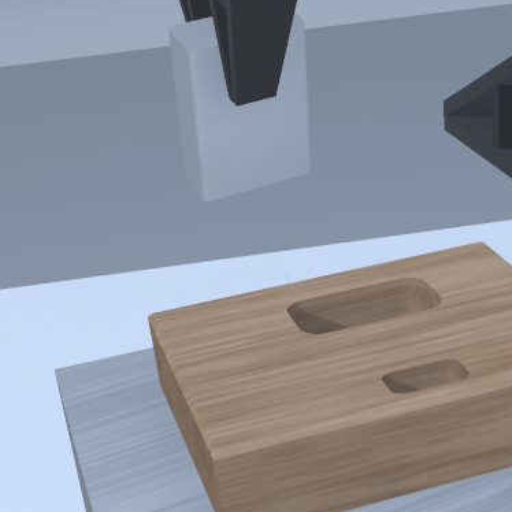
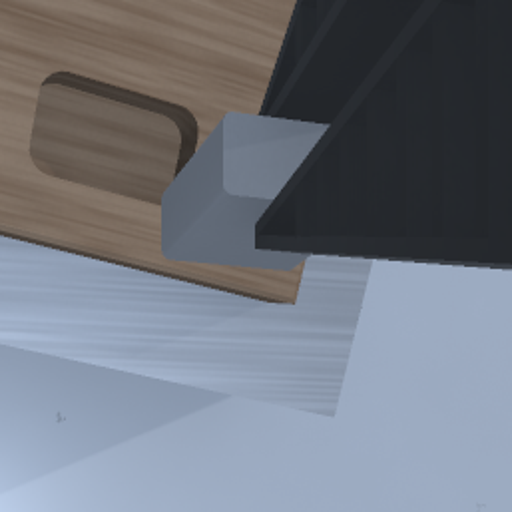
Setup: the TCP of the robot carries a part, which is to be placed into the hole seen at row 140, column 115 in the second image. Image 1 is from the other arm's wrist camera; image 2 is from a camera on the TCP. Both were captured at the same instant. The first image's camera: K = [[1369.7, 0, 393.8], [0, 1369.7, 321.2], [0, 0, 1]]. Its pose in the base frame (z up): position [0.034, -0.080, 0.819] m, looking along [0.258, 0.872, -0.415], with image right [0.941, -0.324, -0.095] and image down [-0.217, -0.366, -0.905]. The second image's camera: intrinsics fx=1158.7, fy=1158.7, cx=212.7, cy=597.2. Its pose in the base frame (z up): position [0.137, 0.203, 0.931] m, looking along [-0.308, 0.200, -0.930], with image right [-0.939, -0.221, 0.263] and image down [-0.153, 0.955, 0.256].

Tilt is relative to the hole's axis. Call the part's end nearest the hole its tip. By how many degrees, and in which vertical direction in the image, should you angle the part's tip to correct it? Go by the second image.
15° up
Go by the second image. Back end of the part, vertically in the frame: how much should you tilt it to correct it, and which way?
15°, down
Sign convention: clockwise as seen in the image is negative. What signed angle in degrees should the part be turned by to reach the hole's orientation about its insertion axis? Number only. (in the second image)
-9
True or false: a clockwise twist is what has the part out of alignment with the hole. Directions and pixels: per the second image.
False
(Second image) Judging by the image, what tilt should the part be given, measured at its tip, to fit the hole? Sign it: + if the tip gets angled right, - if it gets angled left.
3°
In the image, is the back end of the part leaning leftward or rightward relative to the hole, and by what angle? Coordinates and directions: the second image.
Rightward, 3°
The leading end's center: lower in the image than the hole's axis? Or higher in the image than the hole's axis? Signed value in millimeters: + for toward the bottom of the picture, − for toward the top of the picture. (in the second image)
17
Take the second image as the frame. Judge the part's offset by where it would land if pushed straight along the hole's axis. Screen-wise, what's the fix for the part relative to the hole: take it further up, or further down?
Take it further up on the screen.
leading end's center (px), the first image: (248, 173)
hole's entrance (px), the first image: (364, 304)
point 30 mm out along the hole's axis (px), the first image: (348, 165)
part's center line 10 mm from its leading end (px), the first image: (245, 130)
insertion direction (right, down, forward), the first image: [0.09, 0.90, 0.42]
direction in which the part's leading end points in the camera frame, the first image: [0.00, 0.78, 0.62]
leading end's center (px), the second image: (229, 231)
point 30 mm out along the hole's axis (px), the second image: (149, 119)
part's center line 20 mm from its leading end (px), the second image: (271, 191)
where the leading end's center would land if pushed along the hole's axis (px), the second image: (188, 236)
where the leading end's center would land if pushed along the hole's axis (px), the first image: (267, 300)
